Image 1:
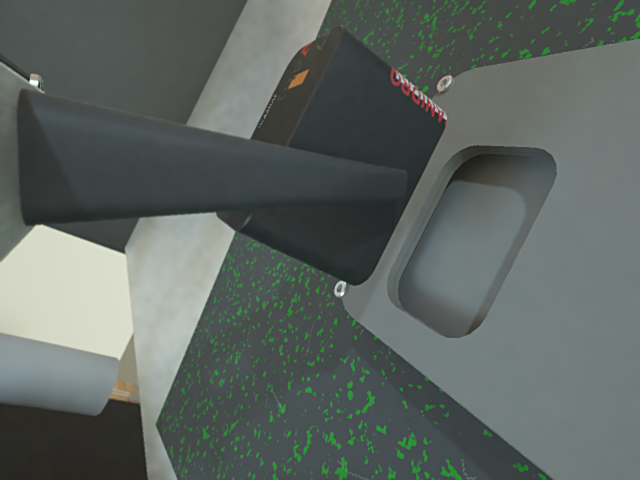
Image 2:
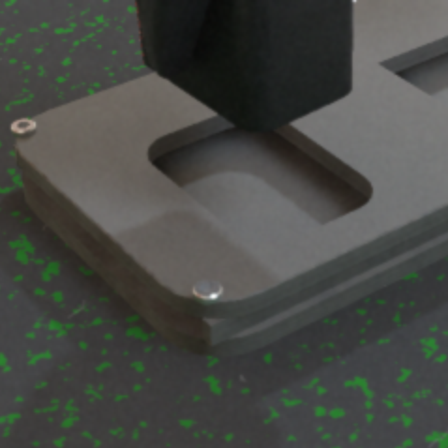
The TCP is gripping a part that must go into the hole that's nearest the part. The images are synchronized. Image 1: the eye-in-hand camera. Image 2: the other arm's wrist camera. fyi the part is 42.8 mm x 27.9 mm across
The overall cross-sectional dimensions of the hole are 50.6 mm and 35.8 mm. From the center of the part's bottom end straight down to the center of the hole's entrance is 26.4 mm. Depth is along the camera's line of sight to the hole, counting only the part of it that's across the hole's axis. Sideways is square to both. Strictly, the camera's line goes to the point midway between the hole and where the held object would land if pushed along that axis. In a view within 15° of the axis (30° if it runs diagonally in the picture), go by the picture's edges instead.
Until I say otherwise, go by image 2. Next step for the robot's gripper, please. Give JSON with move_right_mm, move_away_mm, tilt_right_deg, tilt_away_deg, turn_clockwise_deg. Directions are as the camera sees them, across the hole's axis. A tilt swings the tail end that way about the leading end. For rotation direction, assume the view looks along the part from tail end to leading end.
{"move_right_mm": 2.4, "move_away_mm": 4.5, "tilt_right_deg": 2, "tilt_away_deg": 1, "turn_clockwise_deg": 2}

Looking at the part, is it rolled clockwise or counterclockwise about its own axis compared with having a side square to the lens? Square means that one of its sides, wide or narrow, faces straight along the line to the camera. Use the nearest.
Counterclockwise
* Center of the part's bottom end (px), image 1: [374, 193]
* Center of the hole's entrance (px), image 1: [459, 233]
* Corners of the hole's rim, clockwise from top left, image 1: [454, 144], [571, 148], [467, 352], [377, 295]
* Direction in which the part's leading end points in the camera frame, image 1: [0.79, 0.41, 0.46]
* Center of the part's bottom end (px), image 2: [245, 73]
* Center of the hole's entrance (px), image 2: [257, 170]
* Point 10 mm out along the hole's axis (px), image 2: [257, 131]
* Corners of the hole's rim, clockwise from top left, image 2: [131, 147], [255, 100], [390, 194], [260, 253]
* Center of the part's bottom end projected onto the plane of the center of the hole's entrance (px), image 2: [247, 181]
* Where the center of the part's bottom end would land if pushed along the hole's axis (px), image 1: [443, 236]
